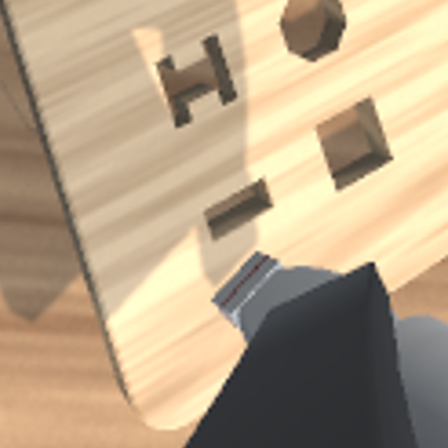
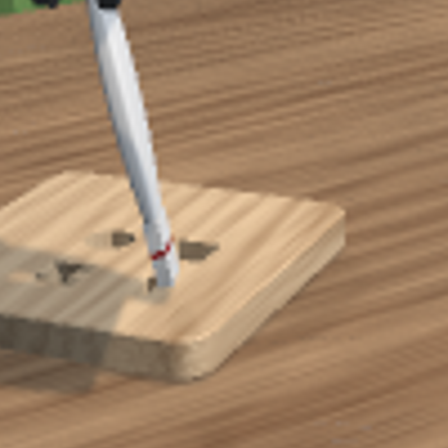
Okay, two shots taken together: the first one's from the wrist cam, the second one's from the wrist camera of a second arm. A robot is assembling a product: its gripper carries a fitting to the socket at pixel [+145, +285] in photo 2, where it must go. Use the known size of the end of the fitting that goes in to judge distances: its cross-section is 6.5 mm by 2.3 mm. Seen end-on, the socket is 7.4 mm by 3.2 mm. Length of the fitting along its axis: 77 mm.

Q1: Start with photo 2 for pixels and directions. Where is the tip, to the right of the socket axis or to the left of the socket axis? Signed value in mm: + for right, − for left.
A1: 3.6
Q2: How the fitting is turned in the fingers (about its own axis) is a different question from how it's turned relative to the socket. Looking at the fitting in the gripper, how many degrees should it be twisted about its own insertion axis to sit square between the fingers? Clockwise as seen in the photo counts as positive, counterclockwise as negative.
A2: 12°
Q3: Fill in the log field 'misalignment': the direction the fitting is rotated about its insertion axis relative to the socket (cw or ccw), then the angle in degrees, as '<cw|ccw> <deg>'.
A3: ccw 18
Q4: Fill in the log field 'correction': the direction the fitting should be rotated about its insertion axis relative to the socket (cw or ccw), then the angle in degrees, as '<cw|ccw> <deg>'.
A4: cw 18
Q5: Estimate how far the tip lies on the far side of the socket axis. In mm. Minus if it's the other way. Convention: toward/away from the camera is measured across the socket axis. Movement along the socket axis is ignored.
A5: -5.5
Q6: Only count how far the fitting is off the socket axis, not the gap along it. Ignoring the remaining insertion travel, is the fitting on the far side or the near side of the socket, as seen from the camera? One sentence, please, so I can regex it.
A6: It is on the near side.
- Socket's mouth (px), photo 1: (239, 208)
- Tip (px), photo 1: (240, 283)
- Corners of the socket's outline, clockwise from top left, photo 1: (203, 211), (263, 177), (273, 206), (213, 240)
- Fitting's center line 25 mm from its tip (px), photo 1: (303, 323)
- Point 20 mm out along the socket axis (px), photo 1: (310, 255)
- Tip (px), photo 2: (169, 279)
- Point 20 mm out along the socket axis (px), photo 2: (138, 160)
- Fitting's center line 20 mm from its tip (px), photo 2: (137, 153)
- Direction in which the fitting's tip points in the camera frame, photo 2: [0.19, 0.91, 0.36]
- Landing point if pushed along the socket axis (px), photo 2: (170, 298)
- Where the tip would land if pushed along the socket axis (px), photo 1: (230, 275)
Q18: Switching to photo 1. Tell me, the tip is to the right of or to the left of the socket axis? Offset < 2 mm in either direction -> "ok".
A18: ok
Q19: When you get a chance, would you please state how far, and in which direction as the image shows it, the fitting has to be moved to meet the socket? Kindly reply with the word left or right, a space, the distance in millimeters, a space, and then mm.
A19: right 0.8 mm
